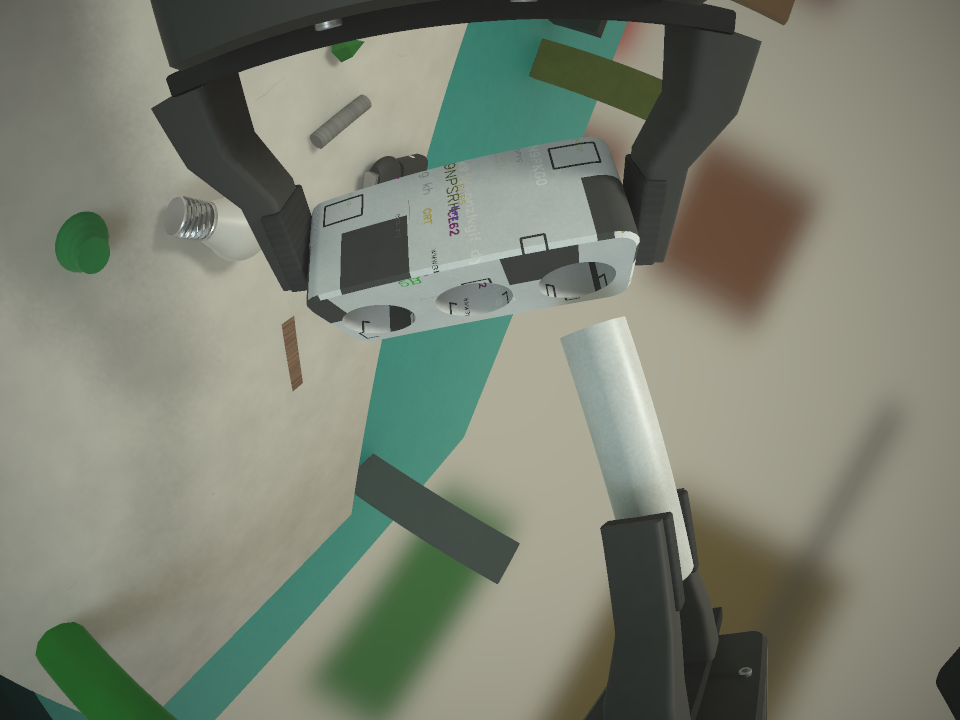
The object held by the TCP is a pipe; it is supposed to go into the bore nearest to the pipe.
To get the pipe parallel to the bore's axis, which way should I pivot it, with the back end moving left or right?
Left

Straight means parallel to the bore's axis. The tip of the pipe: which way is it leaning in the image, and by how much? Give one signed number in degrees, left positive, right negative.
7°

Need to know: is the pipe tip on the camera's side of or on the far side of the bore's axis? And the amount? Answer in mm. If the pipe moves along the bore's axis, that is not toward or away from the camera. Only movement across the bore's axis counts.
3.6 mm to the far side

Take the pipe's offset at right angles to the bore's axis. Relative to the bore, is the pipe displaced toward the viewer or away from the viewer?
Away from the viewer

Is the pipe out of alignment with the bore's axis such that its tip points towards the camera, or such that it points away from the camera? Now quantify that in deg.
14° towards

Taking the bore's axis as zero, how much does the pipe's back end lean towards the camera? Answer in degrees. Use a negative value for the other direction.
-14

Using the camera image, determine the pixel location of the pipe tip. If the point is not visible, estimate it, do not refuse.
(592, 328)

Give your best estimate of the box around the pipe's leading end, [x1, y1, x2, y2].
[560, 316, 625, 339]

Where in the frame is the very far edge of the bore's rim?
(580, 295)

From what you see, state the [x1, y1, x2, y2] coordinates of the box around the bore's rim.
[538, 261, 615, 297]

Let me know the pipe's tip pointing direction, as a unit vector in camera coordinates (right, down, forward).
[-0.30, -0.95, 0.08]

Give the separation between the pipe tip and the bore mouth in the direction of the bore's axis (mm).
13.0
